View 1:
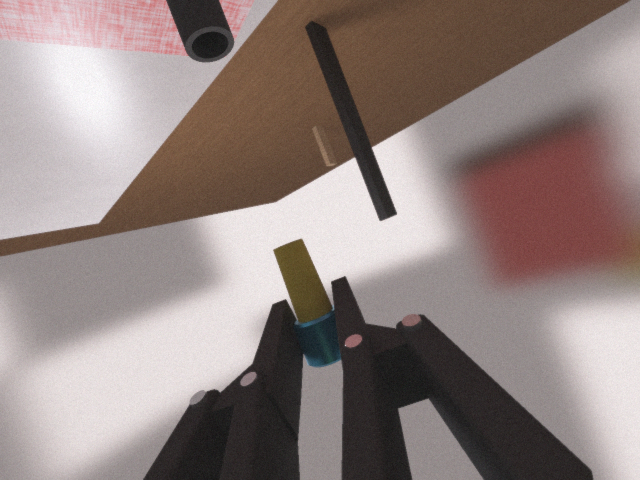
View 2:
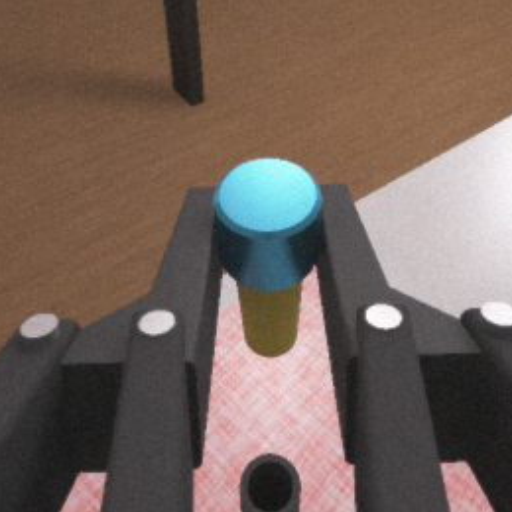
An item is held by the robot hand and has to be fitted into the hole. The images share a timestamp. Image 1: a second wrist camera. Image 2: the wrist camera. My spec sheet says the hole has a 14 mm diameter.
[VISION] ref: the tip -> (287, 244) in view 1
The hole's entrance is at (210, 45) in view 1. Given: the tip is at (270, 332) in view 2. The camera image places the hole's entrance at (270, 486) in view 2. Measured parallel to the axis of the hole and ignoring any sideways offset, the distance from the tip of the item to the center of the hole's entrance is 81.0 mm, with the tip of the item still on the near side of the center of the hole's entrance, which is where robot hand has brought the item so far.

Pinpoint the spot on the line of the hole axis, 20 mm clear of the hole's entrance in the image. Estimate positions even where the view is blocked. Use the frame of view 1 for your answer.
(229, 95)

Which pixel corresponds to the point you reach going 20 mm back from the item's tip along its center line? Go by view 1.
(307, 292)

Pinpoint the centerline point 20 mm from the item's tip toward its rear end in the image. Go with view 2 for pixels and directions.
(269, 278)

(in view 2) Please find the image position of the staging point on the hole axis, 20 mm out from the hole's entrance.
(270, 456)

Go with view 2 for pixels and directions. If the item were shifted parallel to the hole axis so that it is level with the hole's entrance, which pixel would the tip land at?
(269, 486)

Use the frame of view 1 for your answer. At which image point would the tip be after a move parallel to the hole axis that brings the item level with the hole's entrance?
(210, 45)

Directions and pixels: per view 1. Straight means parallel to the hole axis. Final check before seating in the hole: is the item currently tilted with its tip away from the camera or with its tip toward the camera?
It is tilted with its tip 2° away from the camera.

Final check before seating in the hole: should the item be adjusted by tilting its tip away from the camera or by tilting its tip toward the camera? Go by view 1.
It should be adjusted by tilting its tip 2° toward the camera.
